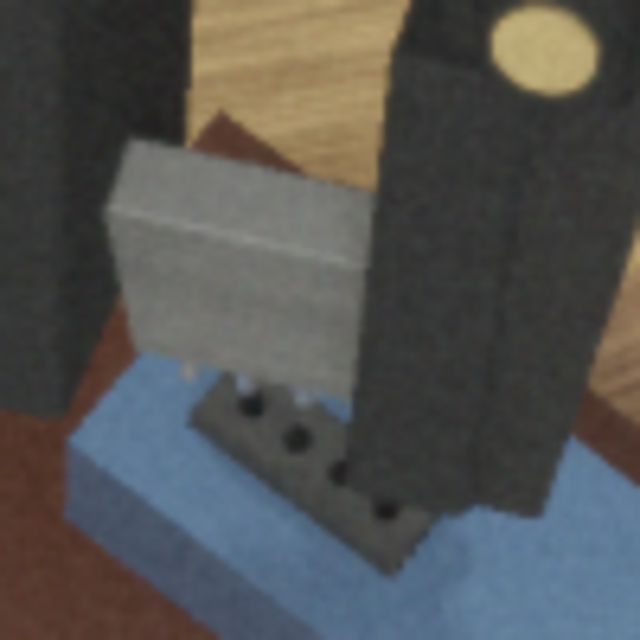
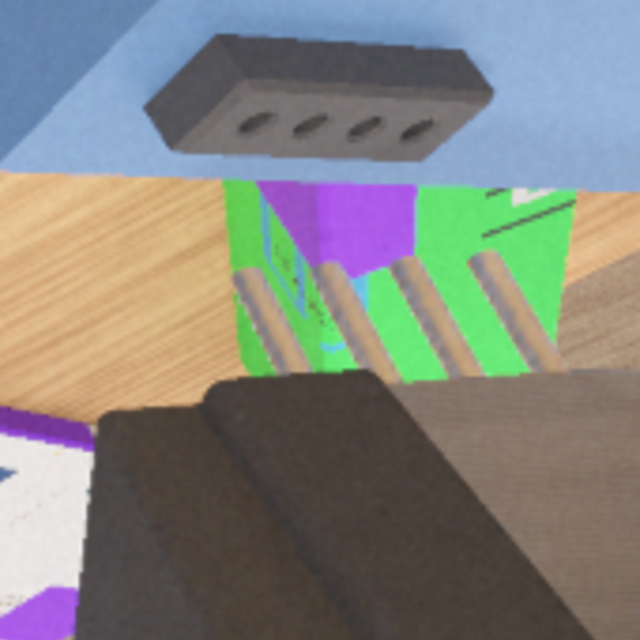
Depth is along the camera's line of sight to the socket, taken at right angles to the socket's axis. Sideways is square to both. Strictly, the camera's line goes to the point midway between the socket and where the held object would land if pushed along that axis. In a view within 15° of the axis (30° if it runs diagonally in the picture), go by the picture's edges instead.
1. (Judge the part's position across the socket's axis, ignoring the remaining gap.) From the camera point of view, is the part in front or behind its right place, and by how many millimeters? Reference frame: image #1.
Behind, 0.9 mm

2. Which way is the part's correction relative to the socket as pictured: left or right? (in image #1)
Right

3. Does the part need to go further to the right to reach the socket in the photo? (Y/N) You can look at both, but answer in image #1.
Y

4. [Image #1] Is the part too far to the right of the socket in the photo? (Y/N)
N

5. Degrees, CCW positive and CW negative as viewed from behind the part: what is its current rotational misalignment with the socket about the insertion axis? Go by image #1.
22°

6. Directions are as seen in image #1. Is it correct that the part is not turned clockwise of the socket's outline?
Yes

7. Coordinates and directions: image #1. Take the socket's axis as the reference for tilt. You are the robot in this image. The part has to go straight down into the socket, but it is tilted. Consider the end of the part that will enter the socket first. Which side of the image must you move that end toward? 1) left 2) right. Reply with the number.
1

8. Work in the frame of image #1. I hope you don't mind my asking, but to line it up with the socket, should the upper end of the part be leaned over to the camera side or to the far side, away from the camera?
Camera side

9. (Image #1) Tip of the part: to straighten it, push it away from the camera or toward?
Away

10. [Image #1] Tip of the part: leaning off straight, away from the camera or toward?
Toward
